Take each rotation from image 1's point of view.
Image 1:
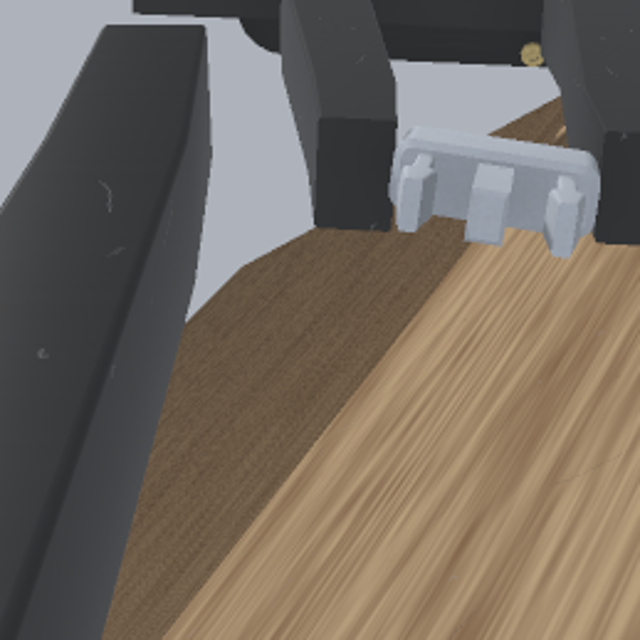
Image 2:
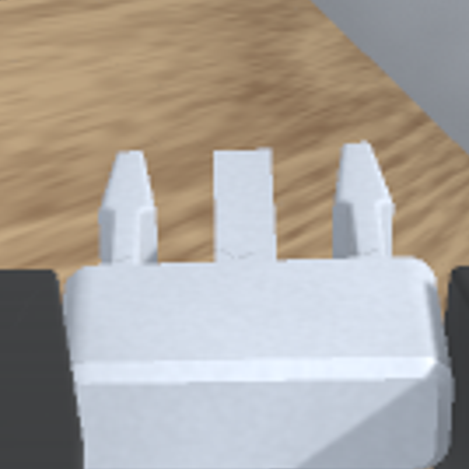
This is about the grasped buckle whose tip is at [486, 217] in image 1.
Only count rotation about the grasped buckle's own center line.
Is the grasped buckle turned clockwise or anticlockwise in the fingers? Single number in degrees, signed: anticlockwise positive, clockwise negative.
-5
